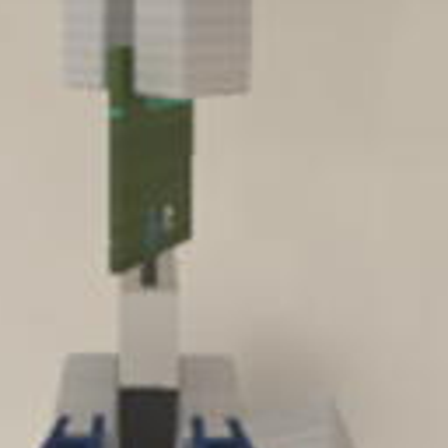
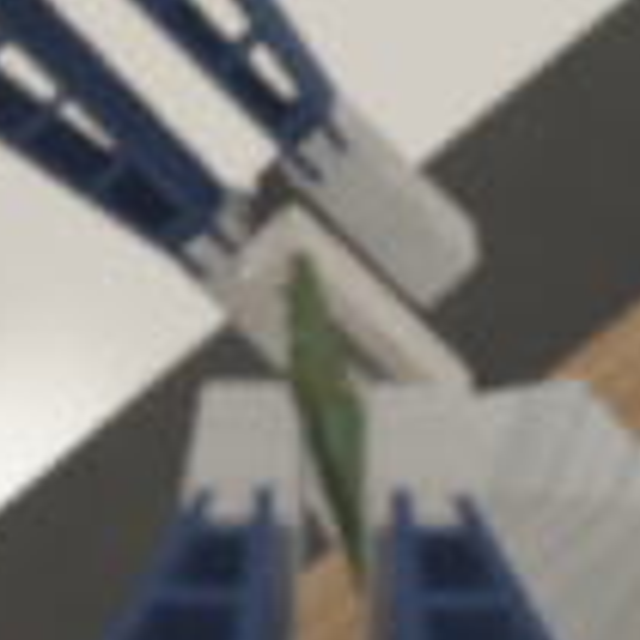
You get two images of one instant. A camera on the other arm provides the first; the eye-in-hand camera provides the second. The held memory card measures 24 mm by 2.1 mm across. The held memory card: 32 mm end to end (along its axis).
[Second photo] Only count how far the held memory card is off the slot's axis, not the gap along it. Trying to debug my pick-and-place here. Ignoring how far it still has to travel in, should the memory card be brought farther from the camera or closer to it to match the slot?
Farther
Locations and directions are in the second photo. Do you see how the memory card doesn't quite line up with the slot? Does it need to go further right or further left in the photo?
It needs to go further right.
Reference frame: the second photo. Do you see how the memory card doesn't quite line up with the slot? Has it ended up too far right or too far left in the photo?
It's ended up too far left.
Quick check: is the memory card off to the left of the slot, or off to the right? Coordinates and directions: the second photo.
It's off to the left.
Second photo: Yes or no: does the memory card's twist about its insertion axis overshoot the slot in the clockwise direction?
Yes
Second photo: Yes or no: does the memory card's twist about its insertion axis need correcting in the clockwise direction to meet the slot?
No
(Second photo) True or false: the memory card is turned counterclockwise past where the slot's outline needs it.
False
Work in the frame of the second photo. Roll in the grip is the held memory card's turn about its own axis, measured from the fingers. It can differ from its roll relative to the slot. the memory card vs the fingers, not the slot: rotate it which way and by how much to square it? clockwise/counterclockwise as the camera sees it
clockwise, 17°
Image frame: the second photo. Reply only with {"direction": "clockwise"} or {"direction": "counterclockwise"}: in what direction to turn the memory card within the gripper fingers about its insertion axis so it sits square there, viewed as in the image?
{"direction": "clockwise"}
